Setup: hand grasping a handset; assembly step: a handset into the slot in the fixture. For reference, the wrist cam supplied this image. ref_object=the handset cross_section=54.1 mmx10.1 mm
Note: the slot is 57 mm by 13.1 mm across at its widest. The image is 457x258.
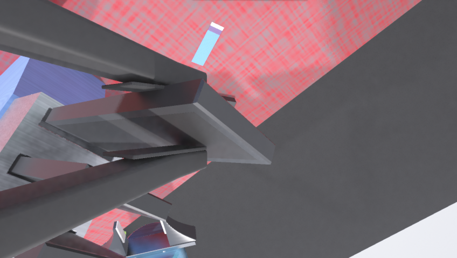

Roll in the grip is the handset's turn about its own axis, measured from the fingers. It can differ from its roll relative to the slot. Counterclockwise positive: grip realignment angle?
+29°
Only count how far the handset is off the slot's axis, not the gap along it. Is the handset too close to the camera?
Yes.
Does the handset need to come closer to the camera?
No.
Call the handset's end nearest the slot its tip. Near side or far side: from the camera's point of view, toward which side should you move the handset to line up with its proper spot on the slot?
Far side
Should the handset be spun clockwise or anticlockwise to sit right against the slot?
clockwise
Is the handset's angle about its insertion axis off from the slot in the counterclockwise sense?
Yes.
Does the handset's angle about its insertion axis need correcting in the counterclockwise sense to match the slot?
No.
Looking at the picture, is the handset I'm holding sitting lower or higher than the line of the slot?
higher
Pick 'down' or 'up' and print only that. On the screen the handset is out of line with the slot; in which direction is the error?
up
